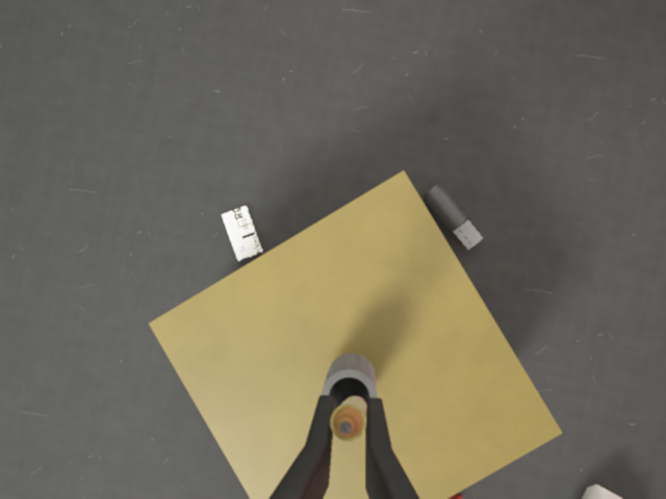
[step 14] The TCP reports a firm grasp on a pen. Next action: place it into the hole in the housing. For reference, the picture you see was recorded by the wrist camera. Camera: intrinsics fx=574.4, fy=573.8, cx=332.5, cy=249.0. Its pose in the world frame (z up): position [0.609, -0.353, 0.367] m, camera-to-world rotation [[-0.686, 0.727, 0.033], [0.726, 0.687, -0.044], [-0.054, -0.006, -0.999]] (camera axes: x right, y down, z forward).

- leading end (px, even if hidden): (355,408)
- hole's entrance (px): (349,397)
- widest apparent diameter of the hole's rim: 41 px
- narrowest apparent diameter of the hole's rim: 41 px
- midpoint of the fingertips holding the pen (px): (349,418)
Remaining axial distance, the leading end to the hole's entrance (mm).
Can't tell exactly when looking along the axis: probably 9 to 32 mm. A look from the side would help.
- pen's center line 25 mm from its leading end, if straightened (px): (353,429)
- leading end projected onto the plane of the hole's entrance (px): (355,398)
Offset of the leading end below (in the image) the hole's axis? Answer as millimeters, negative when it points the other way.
0
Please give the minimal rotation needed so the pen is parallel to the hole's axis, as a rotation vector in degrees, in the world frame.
[-9, 9, 0]
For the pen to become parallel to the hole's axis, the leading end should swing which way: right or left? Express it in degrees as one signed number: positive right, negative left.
-1
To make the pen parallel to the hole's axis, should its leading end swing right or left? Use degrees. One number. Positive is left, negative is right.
1
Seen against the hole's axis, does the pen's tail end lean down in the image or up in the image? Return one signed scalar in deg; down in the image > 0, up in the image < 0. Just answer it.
-12
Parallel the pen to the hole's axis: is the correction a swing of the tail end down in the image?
yes
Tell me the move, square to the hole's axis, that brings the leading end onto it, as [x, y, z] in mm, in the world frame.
[1.6, -1.9, 0.0]
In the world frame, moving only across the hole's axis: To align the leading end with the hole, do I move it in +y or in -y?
-y
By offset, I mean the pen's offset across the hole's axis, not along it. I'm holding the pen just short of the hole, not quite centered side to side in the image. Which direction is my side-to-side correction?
Leftward.
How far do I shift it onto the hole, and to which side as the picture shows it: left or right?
2 mm to the left
